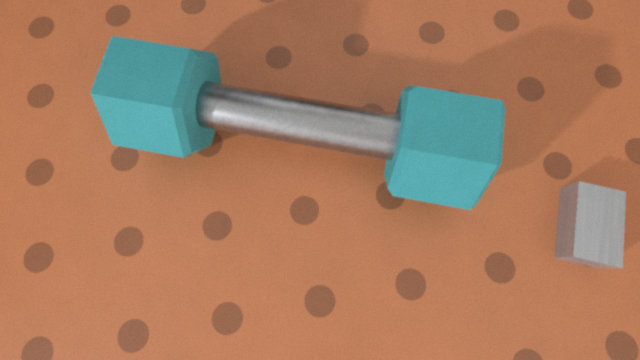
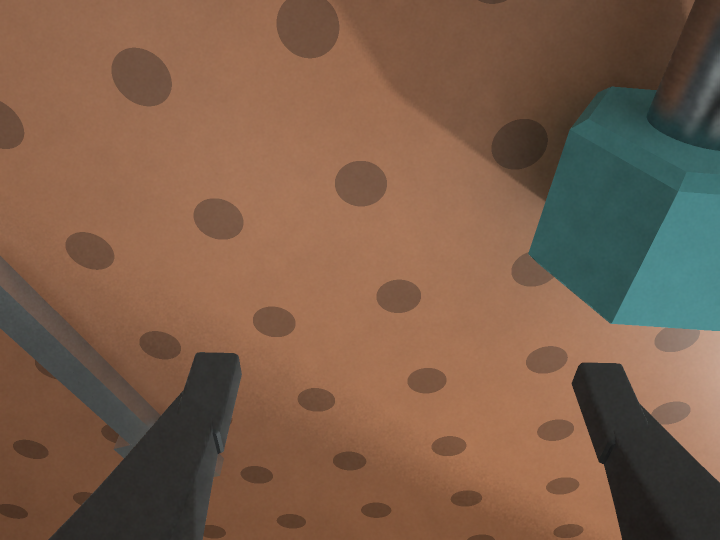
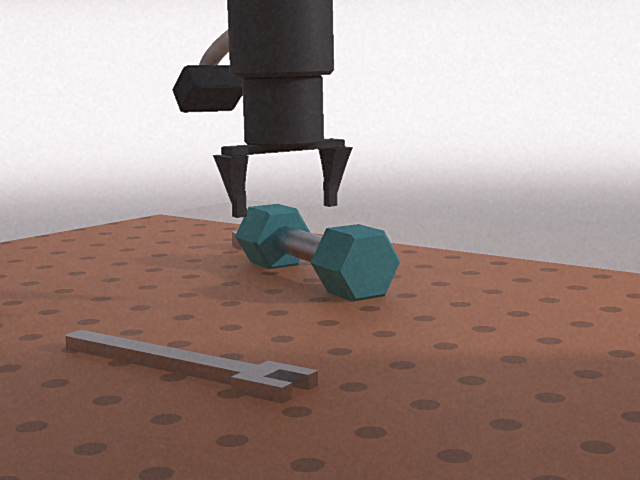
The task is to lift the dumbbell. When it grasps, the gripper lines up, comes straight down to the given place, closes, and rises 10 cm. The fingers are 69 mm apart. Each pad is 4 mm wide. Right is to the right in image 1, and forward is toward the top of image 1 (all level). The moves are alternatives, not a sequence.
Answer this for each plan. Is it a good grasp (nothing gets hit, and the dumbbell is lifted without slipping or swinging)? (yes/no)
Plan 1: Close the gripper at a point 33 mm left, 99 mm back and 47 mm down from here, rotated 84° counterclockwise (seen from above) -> no
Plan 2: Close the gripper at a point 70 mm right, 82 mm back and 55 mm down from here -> yes
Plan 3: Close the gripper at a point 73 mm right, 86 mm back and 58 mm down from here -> yes
